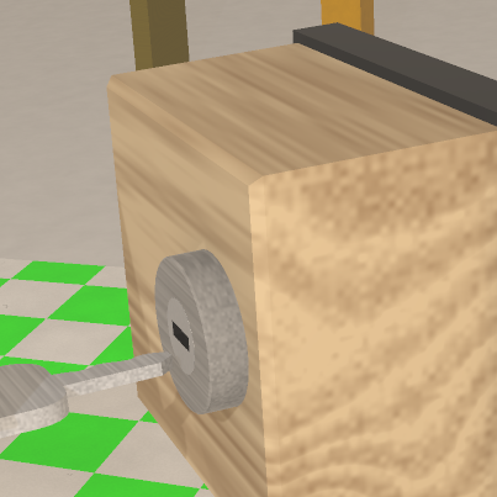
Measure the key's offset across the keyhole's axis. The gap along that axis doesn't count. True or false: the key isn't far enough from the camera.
False
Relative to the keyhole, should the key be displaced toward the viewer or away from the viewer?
Toward the viewer
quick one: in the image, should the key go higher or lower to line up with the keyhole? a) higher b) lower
a
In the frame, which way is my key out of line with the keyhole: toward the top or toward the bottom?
bottom
